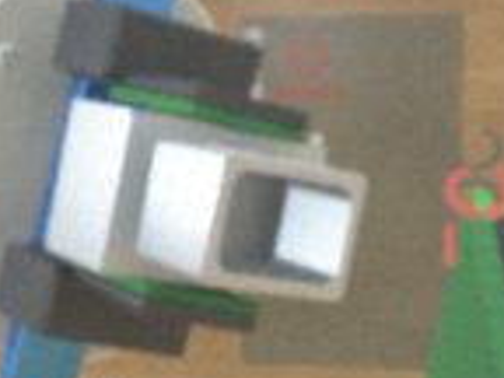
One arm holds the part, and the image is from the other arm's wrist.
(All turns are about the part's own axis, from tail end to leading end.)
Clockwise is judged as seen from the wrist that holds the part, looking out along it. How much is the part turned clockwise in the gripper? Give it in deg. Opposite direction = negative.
3.3
